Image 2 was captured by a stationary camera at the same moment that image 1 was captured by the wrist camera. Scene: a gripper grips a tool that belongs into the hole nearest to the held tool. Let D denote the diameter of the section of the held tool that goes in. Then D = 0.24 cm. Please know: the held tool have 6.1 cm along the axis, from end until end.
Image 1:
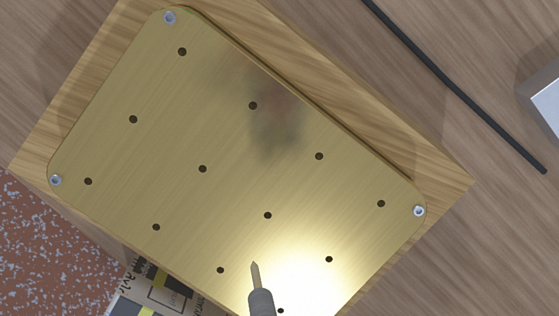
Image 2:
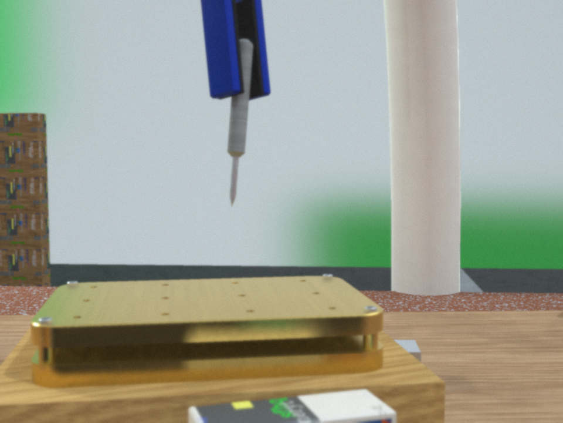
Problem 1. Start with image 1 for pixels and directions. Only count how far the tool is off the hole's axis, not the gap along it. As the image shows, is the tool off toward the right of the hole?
No
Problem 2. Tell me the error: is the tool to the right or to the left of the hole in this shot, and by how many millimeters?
To the left, 3.6 millimeters
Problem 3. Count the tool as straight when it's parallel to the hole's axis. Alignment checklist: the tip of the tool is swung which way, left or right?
left
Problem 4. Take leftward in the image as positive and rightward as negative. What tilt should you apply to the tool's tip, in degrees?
-7.9°
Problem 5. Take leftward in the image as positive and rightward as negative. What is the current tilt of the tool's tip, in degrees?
7.9°
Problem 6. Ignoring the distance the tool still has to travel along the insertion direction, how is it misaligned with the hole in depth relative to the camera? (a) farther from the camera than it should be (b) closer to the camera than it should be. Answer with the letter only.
b
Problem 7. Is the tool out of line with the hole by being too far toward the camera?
Yes
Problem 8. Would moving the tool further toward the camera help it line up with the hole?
No
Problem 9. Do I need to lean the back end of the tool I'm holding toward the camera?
No.
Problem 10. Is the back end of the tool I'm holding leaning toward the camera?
Yes.
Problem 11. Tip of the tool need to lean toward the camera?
Yes
